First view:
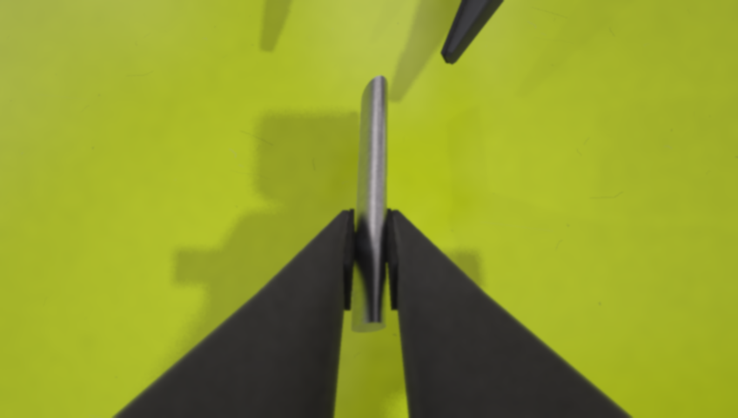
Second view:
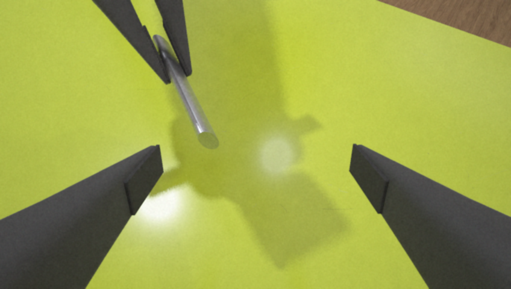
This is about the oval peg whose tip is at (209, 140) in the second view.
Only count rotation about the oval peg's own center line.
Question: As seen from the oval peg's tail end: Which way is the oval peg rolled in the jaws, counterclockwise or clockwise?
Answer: Clockwise

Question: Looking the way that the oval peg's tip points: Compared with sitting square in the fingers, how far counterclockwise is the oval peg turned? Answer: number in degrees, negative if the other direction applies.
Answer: -15

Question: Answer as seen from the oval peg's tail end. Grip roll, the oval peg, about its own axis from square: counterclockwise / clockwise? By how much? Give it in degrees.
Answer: 15° clockwise

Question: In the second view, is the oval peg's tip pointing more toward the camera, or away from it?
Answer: Toward

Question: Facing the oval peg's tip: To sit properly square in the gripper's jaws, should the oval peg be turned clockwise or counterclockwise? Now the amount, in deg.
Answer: 15° clockwise
